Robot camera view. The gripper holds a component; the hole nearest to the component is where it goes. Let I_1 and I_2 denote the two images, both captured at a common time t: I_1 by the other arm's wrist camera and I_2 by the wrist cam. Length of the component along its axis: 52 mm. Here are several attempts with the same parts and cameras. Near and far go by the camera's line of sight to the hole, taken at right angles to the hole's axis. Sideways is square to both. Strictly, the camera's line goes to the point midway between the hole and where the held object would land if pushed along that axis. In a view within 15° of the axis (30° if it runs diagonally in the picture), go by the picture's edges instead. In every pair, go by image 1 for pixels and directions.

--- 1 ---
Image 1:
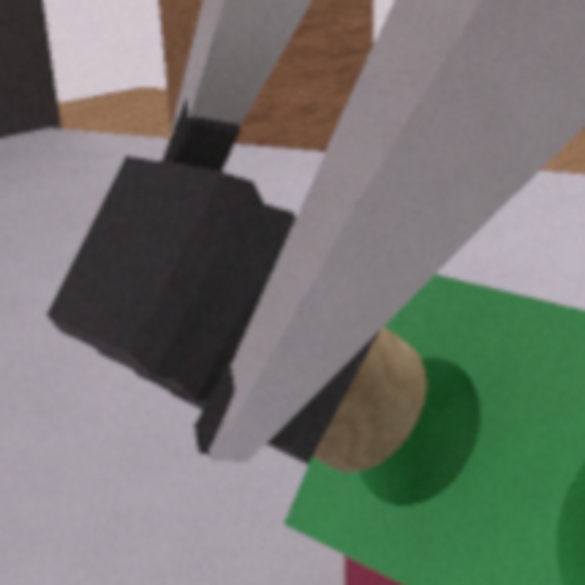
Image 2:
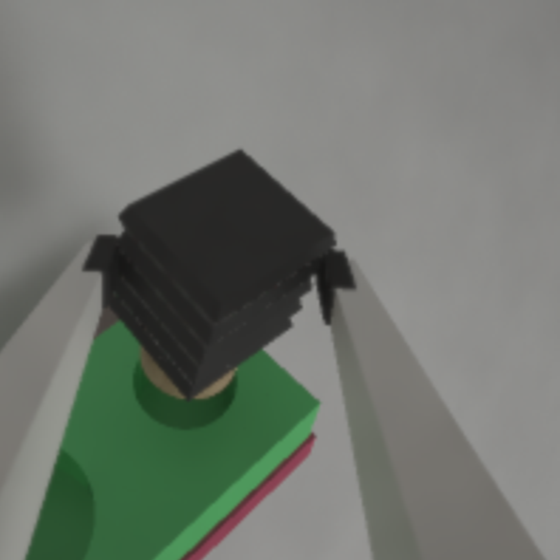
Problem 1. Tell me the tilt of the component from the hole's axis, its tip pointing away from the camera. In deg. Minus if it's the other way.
-7.5
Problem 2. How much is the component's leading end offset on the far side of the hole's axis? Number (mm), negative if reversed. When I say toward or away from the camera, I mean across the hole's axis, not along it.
0.6
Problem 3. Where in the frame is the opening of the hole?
(415, 431)
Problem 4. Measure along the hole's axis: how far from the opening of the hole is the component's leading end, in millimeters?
11.8 mm

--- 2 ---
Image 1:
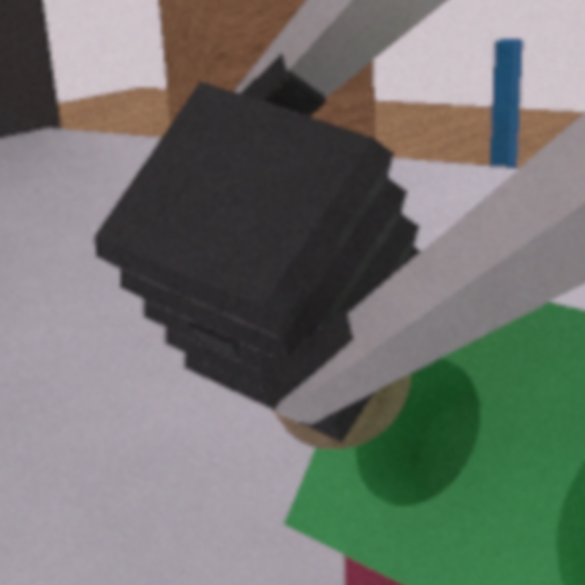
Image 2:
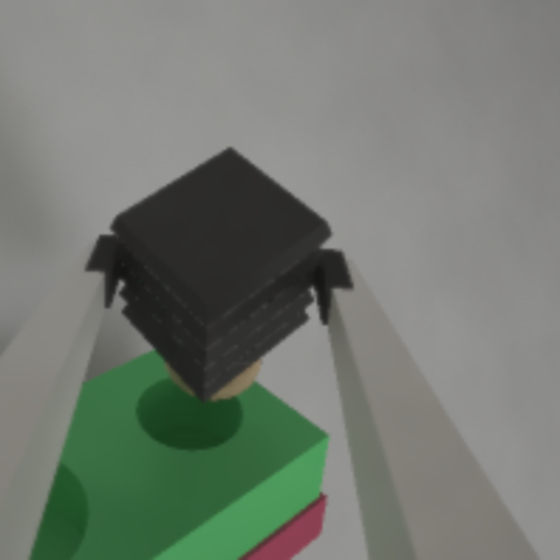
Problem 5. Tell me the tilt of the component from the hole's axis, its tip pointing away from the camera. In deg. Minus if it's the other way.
15.5
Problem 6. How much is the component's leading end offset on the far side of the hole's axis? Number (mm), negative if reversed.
5.5
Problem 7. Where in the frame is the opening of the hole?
(415, 431)
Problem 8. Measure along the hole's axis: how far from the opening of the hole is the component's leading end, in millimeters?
15.2 mm

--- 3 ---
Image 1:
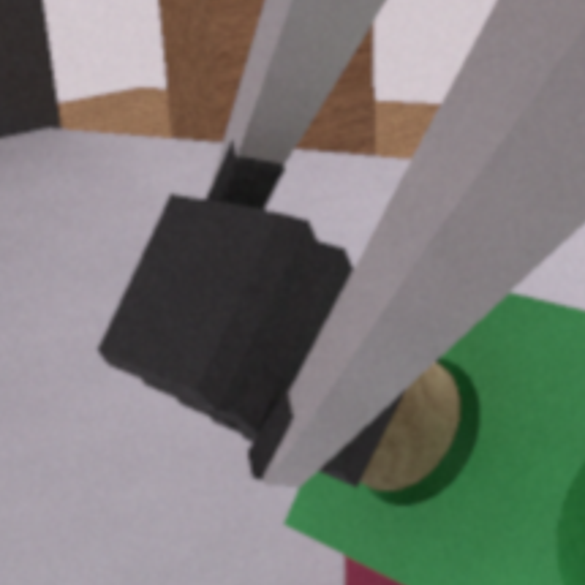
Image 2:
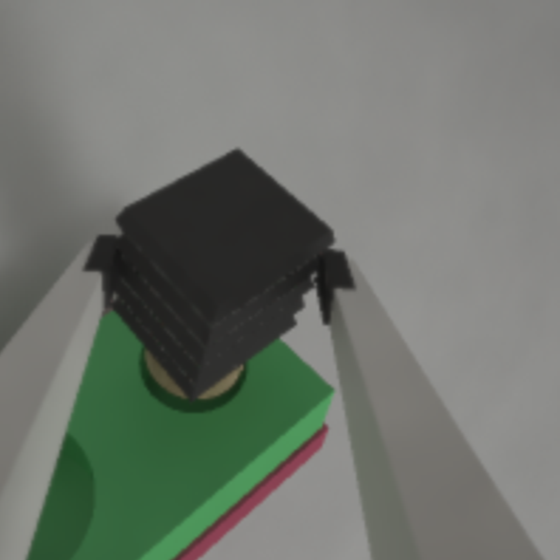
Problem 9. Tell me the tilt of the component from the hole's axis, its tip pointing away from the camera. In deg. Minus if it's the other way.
-5.1
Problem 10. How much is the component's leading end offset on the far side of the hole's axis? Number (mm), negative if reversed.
0.2
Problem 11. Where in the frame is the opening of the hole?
(415, 431)
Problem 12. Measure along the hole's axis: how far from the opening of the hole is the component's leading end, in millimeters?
2.5 mm

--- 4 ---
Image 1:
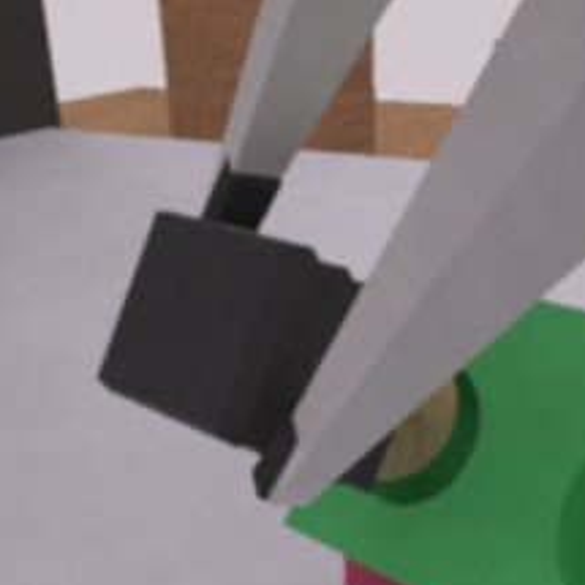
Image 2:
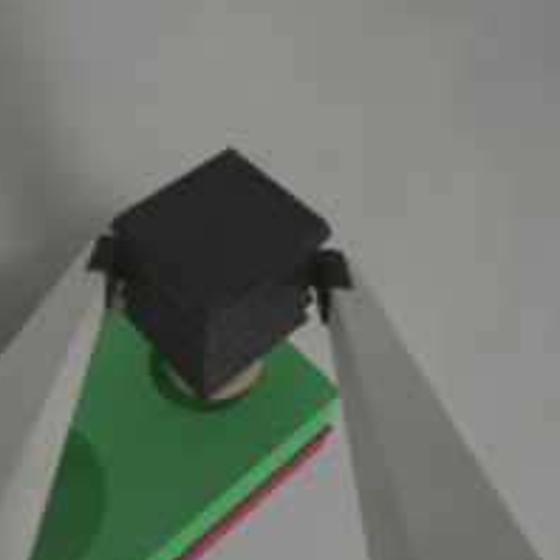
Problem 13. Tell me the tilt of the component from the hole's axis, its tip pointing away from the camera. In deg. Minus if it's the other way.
1.7
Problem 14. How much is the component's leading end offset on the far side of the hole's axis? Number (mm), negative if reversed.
1.7
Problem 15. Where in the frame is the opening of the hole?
(415, 431)
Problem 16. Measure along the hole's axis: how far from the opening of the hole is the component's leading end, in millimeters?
3.3 mm

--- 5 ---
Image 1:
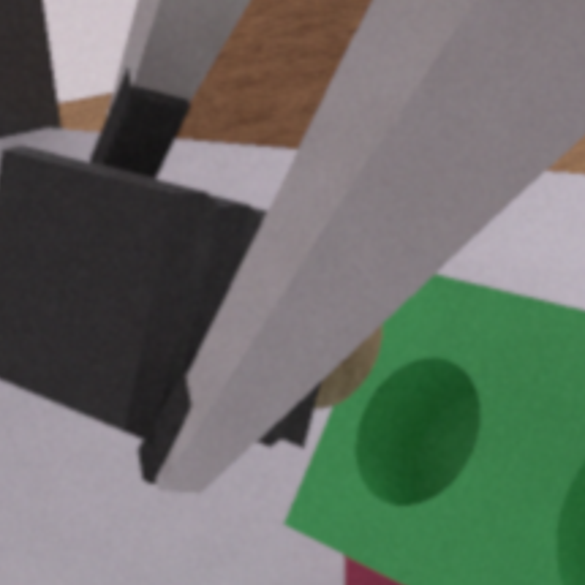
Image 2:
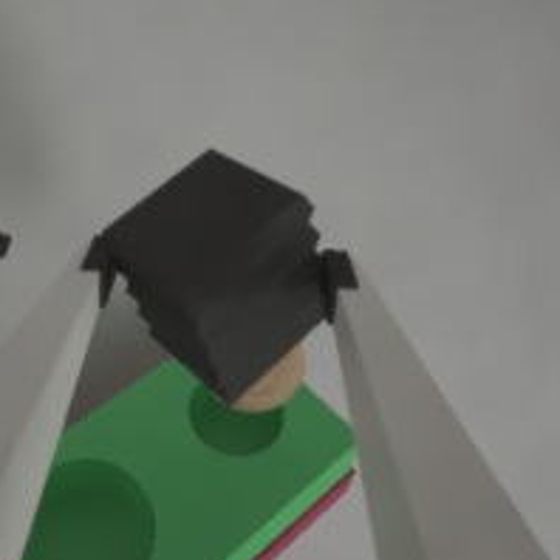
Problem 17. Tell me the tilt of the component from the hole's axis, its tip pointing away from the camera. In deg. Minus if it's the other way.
12.4
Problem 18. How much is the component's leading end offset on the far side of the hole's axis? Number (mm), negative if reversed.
-1.8
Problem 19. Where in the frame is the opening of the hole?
(415, 431)
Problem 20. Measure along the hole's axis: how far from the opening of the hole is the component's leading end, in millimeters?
32.6 mm

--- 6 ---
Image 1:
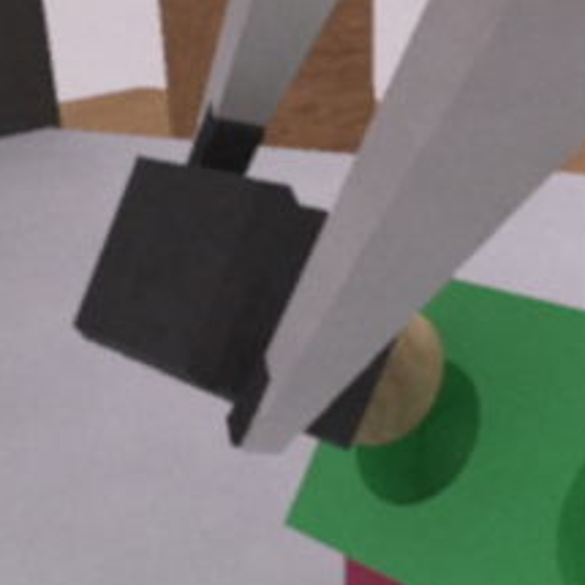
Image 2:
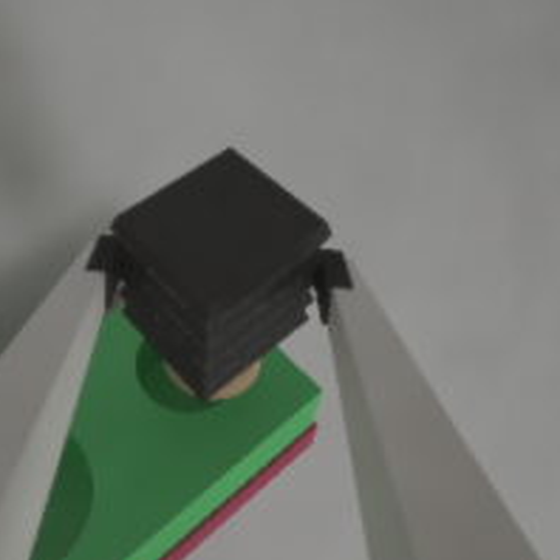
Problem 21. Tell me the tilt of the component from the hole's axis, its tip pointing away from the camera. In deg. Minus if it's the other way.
0.0
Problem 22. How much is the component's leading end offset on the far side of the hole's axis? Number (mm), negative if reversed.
3.5
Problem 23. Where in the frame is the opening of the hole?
(415, 431)
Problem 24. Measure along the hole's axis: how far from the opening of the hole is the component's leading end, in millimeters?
8.5 mm
